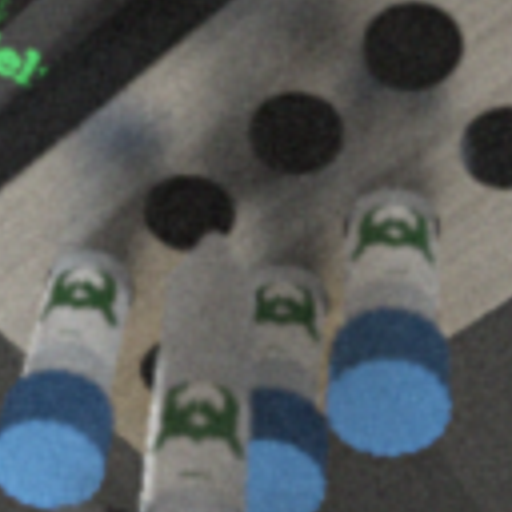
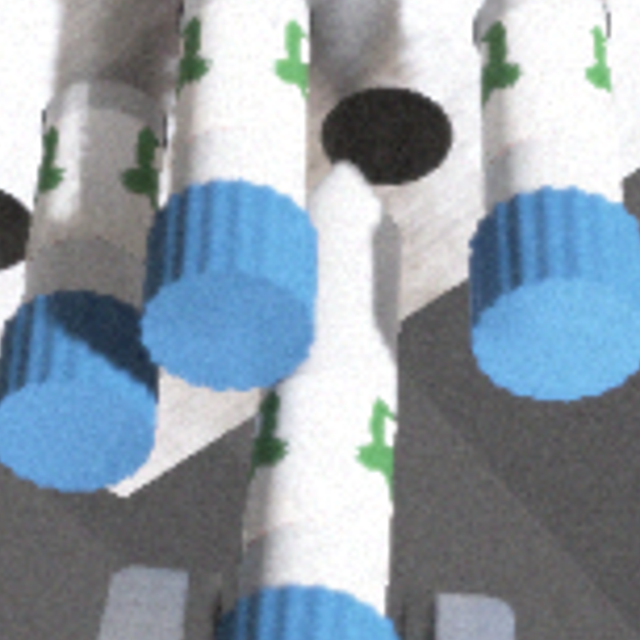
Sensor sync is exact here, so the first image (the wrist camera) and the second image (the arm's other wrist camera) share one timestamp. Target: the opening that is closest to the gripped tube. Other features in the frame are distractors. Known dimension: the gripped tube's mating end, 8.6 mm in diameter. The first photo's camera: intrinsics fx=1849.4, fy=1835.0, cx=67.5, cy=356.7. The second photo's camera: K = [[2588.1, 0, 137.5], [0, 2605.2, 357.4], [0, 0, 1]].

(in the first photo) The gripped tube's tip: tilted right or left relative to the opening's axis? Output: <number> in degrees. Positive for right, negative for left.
-3
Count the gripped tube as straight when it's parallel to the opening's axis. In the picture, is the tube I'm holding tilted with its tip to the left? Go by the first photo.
Yes
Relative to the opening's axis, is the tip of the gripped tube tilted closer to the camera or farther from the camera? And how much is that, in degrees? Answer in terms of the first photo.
5° closer
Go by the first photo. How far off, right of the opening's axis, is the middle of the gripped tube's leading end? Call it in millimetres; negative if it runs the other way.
3.0
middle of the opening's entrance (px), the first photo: (189, 214)
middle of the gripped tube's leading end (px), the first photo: (214, 241)
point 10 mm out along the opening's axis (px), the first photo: (179, 269)
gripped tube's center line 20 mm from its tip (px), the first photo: (203, 376)
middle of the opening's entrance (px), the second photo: (386, 137)
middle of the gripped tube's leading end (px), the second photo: (344, 174)
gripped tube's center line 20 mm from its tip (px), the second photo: (329, 366)
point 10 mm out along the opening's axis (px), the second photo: (386, 235)
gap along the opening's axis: 4.2 mm
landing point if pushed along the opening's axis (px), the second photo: (345, 133)
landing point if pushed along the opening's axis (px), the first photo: (218, 218)
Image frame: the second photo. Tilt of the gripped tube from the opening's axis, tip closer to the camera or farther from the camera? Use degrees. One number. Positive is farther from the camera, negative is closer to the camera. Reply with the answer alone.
5
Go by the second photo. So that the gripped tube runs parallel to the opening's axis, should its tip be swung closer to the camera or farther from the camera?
closer
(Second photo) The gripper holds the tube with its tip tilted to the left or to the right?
The tip is tilted to the right.
